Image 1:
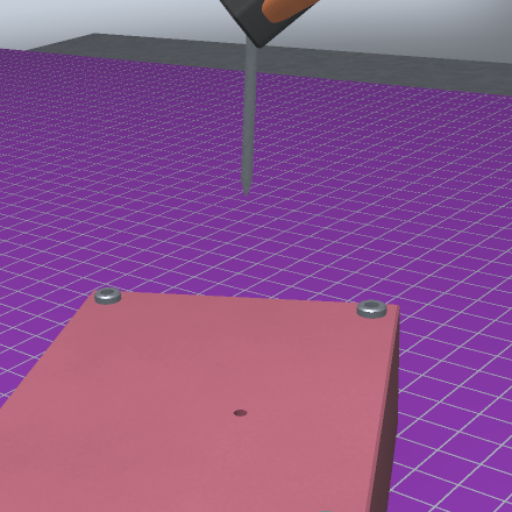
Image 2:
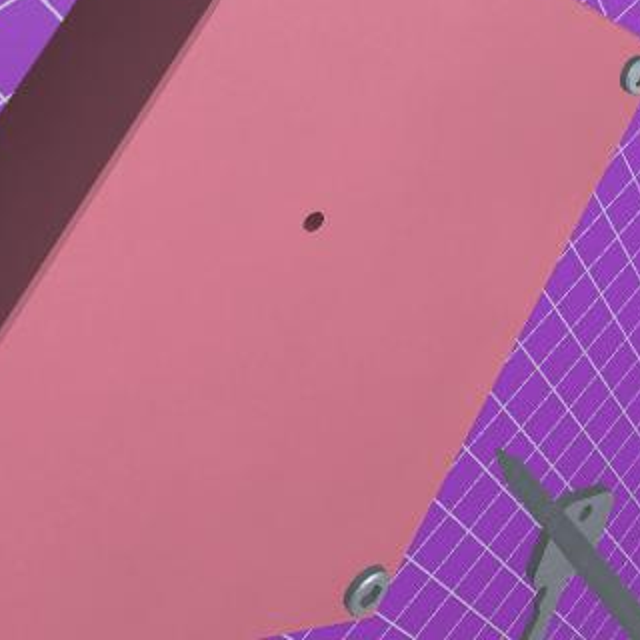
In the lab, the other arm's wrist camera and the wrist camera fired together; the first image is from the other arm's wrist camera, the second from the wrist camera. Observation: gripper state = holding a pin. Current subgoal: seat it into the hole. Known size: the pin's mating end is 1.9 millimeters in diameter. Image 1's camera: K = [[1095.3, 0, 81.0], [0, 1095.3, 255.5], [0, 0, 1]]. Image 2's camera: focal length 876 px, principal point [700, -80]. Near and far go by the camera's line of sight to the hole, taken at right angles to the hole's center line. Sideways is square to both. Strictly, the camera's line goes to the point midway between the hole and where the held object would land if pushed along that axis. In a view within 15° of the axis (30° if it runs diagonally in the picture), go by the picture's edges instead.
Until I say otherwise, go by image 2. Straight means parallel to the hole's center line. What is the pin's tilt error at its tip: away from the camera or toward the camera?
The tip is off by 3° away from the camera.

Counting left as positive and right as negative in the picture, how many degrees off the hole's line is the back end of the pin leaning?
3°

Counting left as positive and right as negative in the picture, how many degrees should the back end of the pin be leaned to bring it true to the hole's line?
-3°

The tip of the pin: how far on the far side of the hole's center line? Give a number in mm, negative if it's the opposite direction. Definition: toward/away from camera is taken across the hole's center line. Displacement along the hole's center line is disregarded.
-1

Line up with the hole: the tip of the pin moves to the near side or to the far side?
Far side

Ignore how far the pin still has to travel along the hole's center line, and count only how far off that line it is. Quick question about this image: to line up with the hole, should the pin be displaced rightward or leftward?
It should be displaced rightward.

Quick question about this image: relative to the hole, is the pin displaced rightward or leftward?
It's displaced leftward.
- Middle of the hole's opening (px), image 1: [240, 412]
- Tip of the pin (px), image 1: [245, 196]
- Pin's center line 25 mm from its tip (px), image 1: [251, 48]
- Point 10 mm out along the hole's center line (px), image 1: [238, 363]
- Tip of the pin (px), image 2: [495, 448]
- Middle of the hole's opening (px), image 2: [313, 221]
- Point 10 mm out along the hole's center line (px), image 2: [353, 263]
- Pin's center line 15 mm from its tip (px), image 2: [600, 577]
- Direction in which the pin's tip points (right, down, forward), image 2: [-0.69, -0.23, 0.69]
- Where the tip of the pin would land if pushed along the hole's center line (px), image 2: [291, 230]
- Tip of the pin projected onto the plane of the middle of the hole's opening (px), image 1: [253, 410]

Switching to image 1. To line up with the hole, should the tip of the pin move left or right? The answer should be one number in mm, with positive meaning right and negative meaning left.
-2

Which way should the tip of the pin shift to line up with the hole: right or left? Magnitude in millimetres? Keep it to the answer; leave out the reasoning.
Left, 2 mm
